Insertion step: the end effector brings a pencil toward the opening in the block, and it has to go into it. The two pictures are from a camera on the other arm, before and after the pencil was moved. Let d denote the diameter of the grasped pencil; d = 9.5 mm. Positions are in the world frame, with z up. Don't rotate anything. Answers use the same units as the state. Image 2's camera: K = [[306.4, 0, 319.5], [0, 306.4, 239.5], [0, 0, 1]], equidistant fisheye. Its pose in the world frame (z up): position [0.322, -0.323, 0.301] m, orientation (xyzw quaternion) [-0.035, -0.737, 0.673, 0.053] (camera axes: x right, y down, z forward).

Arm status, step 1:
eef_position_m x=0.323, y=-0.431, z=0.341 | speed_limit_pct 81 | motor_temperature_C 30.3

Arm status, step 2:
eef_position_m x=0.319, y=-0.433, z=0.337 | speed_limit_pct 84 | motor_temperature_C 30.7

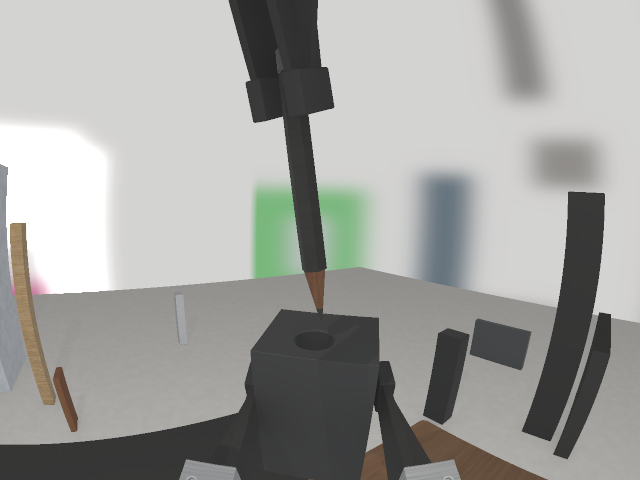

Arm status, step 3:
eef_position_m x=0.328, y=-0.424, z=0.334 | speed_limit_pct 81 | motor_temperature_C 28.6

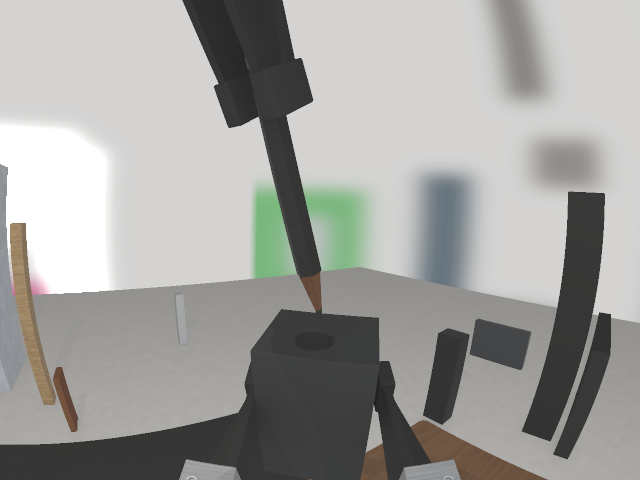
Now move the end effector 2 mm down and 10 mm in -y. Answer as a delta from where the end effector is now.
x=0.000, y=-0.010, z=-0.002

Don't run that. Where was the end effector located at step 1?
x=0.323, y=-0.431, z=0.341

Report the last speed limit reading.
81%
